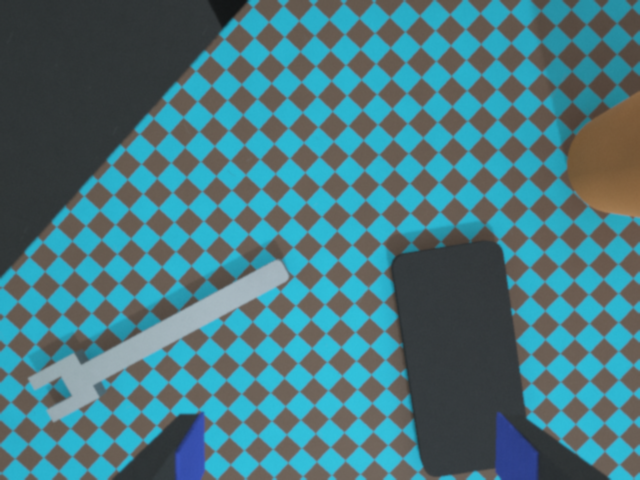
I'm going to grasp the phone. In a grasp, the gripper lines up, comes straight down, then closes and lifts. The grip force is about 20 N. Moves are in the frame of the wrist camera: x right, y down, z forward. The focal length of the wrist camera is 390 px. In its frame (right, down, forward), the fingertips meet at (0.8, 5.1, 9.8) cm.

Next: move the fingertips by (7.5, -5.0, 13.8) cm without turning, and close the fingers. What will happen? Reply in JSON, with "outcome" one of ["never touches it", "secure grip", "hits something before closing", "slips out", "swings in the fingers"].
{"outcome": "slips out"}

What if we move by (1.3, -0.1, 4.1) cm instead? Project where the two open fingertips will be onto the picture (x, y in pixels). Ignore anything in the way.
(274, 378) and (480, 379)

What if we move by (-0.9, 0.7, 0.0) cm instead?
(170, 470) and (461, 471)

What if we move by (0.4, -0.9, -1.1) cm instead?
(209, 424) and (535, 425)
